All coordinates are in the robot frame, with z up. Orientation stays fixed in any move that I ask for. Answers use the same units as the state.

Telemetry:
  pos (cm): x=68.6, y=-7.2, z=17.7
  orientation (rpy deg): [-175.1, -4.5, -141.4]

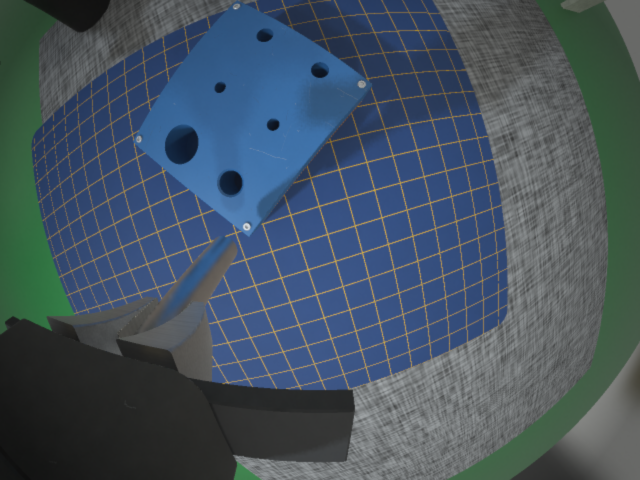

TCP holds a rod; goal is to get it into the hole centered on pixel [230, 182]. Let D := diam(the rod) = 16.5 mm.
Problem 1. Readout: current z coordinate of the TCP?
17.7 cm
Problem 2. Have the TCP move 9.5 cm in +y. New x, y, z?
x=68.6, y=2.3, z=17.7
